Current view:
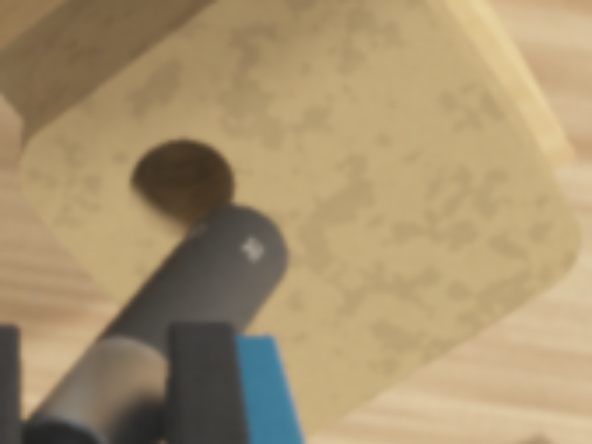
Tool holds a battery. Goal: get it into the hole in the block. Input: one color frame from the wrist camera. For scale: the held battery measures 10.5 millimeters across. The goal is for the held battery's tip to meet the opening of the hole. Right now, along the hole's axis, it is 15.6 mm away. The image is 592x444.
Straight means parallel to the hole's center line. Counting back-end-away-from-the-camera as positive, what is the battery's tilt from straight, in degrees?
-4 degrees
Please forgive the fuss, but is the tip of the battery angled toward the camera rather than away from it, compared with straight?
No
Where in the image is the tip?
(240, 250)
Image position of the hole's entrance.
(182, 188)
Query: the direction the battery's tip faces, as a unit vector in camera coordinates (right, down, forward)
[0.40, -0.51, 0.76]
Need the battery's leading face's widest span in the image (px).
100 px
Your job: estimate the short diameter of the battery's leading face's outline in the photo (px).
86 px
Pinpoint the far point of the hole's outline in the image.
(188, 236)
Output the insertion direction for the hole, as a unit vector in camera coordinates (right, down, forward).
[0.01, -0.55, 0.83]
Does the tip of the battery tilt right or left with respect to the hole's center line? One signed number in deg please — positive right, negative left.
23
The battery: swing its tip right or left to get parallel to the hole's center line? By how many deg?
left, 23°
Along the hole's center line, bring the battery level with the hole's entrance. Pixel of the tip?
(230, 184)
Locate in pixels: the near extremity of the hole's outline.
(175, 139)
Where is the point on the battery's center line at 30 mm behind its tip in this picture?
(128, 391)
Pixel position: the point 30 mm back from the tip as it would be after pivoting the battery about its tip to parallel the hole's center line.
(264, 406)
